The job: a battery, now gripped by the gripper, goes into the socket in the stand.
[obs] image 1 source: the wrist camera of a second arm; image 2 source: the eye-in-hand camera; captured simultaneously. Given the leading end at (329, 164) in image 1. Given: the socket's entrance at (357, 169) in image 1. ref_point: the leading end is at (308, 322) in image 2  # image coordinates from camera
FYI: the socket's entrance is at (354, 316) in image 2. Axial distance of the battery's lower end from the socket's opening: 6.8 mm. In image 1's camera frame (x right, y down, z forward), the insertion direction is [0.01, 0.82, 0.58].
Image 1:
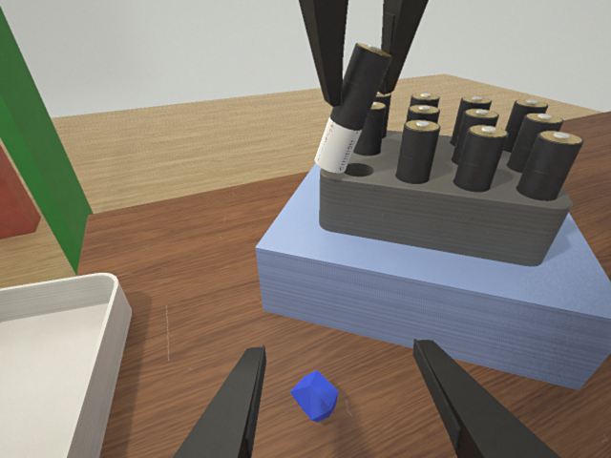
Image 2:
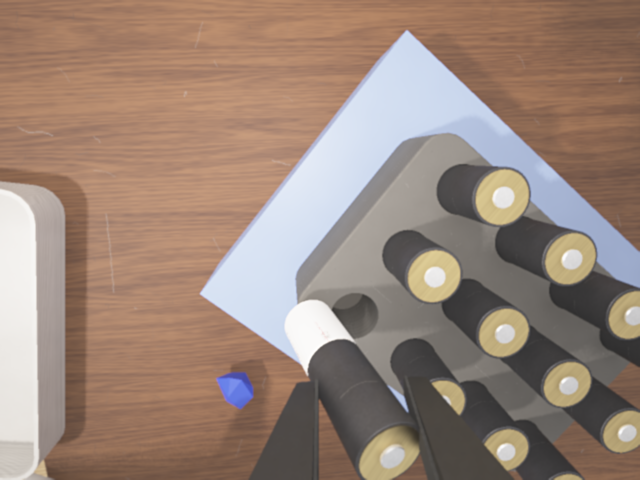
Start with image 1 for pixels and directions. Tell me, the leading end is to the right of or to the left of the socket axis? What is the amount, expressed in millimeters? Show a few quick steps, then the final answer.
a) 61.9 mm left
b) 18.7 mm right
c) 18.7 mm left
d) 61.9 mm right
Leading end at (329, 164), socket at (357, 169)
Gap along the axis ≈ 6.8 mm
Pushed straight in, it lands at (329, 174)
Its miss has a component of 28.1 px to the left
Scale that way ≈ 1.5 px/mm
Offset = 28.1 / 1.5 = 18.7 mm
Answer: c
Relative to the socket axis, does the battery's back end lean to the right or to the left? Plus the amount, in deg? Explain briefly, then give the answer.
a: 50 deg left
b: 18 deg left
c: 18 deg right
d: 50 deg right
Leading end at (329, 164)
50 mm back along its center line: (359, 87)
If it were straight, that would be at (332, 82)
The difference has a component of 27.3 px to the right
At about 1.78 px/mm, that's 27.3 / 1.78 = 15.3 mm
Its back end leans asin(15.3 / 50) = 18° that way, so its leading end points to the left
Answer: c
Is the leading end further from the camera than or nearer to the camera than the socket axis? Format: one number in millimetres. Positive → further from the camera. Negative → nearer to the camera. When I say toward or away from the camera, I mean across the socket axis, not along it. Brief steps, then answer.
Image 1: leading end at (329, 164), socket at (357, 169)
Image 2: leading end at (308, 322), socket at (354, 316)
Let g be the gap along the axis, d the offset away from image 1's camera, and s the offset to the right in image 1
s ≈ -18.7 mm
In image 1 it looks 2.1 mm out along the axis: 0.91 g + 0.42 d + 0.02 s = 2.1
In image 2 it looks -18.8 mm across the axis (right is positive): 0.77 d + 0.63 s = -18.8
Solving: g = 6.9 mm, d = -9.1 mm
Answer: -9.1
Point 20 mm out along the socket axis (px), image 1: (360, 141)
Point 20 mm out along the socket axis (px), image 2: (362, 335)
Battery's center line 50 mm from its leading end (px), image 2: (359, 403)
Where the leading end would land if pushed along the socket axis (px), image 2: (307, 315)
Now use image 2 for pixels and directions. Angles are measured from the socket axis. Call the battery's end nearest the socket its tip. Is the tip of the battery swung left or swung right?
It's swung left.
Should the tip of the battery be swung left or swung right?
It should be swung right.
